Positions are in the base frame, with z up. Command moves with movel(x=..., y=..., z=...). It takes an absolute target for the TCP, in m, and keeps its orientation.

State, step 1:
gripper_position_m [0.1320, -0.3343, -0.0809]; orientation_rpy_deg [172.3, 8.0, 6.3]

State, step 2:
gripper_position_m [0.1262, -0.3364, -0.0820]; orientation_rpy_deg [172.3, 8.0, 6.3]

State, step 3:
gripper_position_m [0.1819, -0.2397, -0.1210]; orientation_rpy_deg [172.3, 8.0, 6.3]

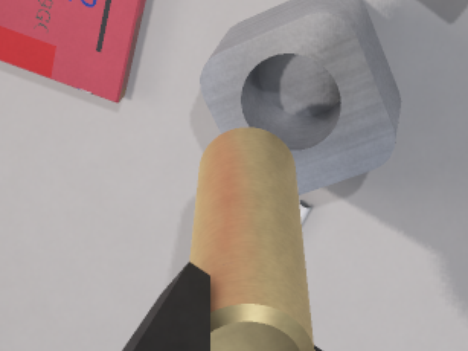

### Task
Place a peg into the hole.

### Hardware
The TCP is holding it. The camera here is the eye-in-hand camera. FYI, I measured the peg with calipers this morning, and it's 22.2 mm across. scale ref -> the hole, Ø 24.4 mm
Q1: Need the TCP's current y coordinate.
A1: -0.2397

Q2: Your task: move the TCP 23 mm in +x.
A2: movel(x=0.2049, y=-0.2397, z=-0.1210)

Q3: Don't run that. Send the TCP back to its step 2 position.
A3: movel(x=0.1262, y=-0.3364, z=-0.0820)
